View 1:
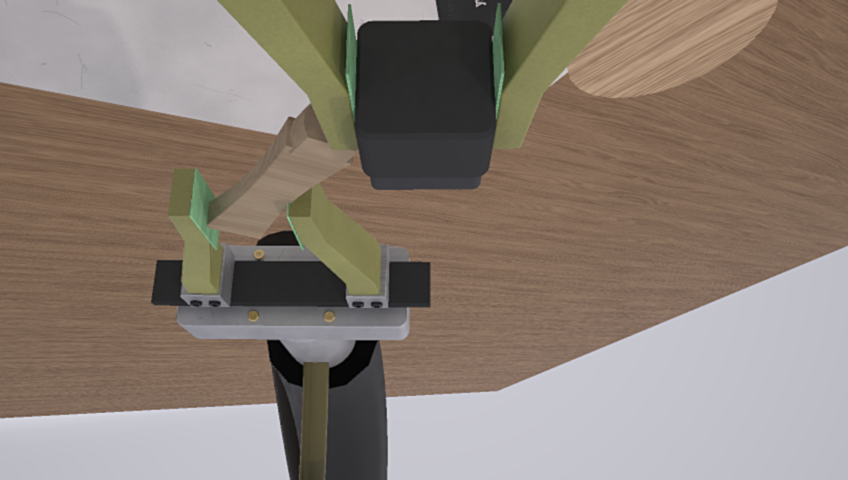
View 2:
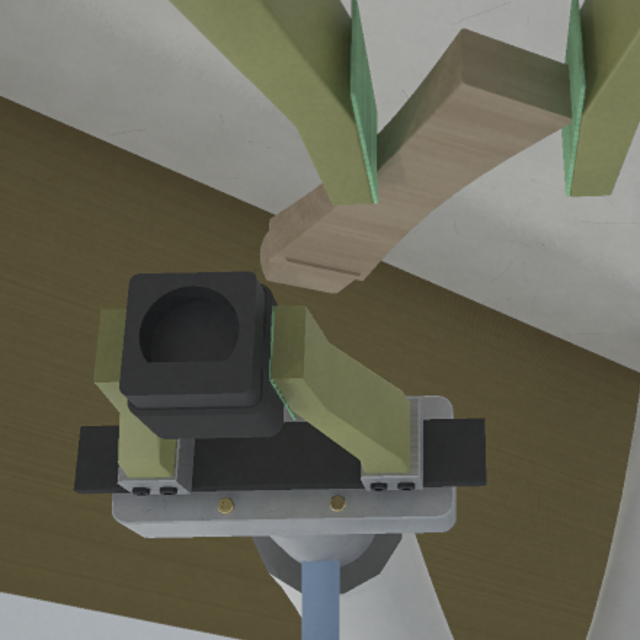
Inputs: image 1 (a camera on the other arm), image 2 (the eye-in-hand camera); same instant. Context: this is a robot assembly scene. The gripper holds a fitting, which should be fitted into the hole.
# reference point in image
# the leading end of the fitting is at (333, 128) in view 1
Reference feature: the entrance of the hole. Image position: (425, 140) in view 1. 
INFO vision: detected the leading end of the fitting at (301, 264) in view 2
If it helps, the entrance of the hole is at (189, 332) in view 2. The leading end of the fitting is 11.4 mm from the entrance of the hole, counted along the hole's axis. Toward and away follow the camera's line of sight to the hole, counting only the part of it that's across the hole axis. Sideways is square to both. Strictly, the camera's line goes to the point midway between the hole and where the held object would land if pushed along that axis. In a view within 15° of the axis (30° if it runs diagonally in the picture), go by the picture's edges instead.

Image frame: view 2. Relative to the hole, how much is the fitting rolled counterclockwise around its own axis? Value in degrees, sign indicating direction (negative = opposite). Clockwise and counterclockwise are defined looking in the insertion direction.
1
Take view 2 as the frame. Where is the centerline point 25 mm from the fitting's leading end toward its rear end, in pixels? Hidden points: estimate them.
(356, 216)
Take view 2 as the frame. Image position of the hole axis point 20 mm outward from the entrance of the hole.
(162, 295)
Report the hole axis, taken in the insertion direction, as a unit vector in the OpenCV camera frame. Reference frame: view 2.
[0.02, 0.34, 0.94]
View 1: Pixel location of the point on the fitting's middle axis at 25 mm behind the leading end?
(296, 163)
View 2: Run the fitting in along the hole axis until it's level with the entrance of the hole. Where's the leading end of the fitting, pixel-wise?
(309, 286)
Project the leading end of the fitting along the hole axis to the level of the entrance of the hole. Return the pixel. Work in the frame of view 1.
(328, 107)
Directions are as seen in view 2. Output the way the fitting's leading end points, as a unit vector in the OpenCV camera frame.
[-0.53, 0.29, 0.80]
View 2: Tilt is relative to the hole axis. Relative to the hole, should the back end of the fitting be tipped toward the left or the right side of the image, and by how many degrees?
Toward the left side, 28 degrees
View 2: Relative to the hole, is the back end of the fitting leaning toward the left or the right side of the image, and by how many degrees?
Toward the right side, 28 degrees
